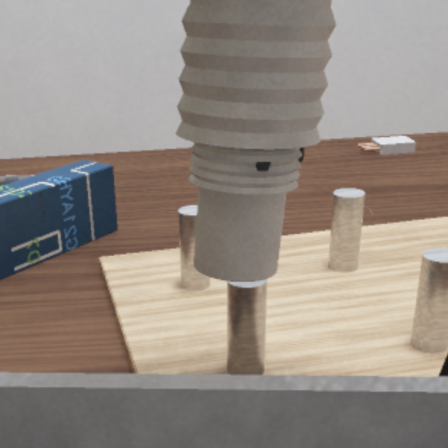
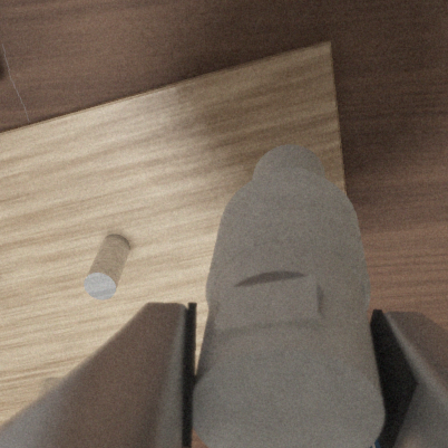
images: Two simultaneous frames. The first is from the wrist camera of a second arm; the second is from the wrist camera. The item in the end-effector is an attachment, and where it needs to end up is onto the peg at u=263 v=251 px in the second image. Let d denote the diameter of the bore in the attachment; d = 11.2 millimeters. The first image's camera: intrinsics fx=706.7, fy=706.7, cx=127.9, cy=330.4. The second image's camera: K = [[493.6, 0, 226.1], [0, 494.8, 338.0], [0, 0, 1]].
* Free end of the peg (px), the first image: (247, 279)
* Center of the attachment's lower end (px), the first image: (234, 267)
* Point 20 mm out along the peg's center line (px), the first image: (248, 207)
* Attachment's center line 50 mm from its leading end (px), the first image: (257, 25)
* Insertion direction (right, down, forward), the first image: [0.06, 0.88, 0.47]
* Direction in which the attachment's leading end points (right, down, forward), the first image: [-0.02, 0.91, 0.42]
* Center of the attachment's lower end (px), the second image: (288, 180)
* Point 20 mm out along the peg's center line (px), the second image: (266, 284)
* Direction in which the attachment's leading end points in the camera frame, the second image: [0.10, -0.66, 0.74]
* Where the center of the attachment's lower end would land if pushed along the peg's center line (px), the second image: (284, 160)
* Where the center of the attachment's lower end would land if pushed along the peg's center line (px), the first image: (234, 329)

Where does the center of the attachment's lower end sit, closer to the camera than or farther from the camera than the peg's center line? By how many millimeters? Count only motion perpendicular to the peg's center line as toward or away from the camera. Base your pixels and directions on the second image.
Closer, 27.6 mm

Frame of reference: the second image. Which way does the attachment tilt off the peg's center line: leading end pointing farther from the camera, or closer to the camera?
Closer

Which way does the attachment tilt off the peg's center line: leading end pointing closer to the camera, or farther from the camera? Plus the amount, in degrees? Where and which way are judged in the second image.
Closer, 2 deg

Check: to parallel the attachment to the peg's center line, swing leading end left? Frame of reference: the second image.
Yes

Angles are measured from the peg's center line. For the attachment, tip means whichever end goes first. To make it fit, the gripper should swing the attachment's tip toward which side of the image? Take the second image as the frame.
Left

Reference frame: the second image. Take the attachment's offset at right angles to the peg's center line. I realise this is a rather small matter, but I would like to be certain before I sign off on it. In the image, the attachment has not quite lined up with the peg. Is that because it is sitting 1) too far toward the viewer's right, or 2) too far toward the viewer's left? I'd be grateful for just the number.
1

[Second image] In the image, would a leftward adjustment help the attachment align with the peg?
Yes
